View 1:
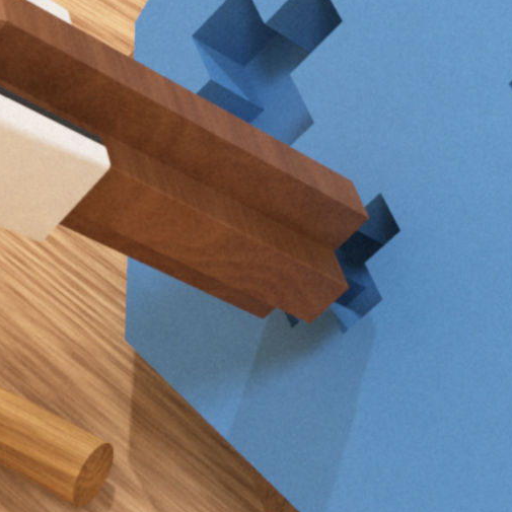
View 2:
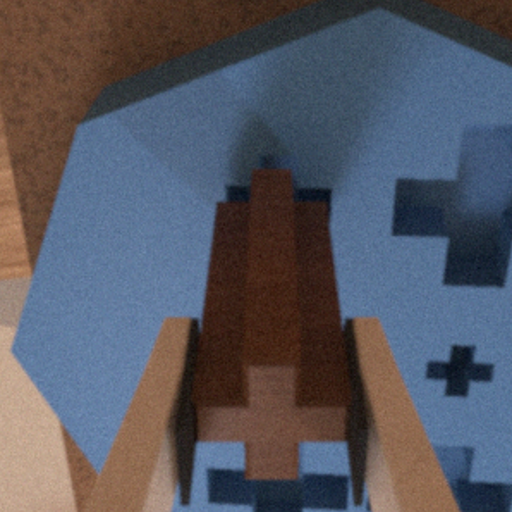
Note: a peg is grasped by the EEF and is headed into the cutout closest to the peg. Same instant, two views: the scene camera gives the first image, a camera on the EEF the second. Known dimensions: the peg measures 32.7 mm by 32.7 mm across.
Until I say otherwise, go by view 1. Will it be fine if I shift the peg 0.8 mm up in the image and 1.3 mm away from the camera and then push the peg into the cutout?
Not yet. Tilt the peg's back end 4 degrees toward the camera, pivoting on its tip. Then make that move, and slide it straight in.
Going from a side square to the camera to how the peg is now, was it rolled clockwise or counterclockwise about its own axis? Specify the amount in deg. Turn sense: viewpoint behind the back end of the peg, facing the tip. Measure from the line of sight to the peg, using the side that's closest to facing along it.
clockwise, 29 degrees
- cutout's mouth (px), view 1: [335, 260]
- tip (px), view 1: [311, 252]
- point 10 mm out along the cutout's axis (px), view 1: [304, 245]
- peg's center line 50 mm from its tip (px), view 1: [128, 159]
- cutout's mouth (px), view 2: [278, 204]
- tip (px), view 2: [271, 217]
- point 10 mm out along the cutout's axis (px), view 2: [276, 219]
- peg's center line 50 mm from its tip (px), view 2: [271, 309]
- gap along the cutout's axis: 8.6 mm
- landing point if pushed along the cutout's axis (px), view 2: [273, 203]
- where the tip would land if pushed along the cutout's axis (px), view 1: [338, 266]
